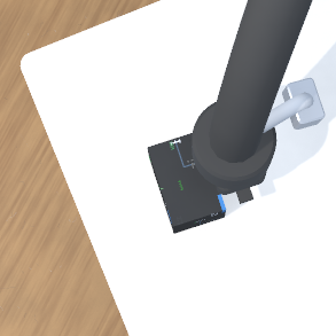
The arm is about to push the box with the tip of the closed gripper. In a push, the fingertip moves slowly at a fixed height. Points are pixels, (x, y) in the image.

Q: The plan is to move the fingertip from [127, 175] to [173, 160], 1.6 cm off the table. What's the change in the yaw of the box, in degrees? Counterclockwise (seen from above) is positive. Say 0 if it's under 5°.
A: -16

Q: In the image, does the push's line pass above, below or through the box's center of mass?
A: Above it

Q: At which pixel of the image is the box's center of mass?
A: [186, 183]

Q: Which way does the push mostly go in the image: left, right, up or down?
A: right
